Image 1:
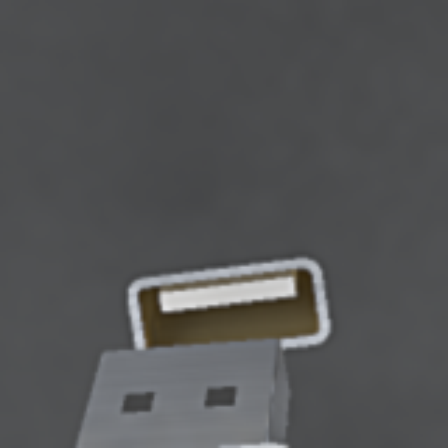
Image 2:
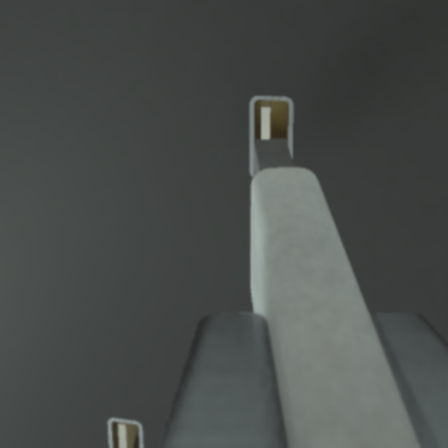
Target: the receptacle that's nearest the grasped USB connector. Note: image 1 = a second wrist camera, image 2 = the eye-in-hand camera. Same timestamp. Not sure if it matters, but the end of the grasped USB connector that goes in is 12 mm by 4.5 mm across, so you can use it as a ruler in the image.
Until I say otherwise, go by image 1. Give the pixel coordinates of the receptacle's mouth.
(228, 311)

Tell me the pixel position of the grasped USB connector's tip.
(196, 371)

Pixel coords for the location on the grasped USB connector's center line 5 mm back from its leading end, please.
(186, 422)

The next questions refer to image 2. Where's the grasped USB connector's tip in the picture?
(269, 176)

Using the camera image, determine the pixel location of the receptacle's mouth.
(271, 139)

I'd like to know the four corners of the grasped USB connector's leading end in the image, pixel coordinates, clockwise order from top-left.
(253, 138), (286, 137), (284, 213), (252, 213)

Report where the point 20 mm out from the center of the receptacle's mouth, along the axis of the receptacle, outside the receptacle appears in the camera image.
(268, 210)

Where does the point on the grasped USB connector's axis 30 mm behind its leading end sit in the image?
(314, 368)

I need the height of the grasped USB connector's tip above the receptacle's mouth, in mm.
8.6 mm

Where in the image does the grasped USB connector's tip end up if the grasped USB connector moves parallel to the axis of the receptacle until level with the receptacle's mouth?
(270, 149)

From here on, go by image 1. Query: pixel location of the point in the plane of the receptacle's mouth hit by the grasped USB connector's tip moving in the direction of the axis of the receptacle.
(204, 311)

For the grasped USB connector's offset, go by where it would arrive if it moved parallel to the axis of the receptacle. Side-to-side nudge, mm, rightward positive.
1.7 mm

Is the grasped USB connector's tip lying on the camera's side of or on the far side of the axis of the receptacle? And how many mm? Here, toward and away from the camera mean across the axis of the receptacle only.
far side, 0.3 mm

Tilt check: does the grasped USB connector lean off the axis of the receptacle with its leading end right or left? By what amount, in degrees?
right, 2°

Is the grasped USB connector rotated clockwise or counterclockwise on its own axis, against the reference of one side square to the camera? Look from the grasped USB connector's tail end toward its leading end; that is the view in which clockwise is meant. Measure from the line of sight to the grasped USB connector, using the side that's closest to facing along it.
counterclockwise

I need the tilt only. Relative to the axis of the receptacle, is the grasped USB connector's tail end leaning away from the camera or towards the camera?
away
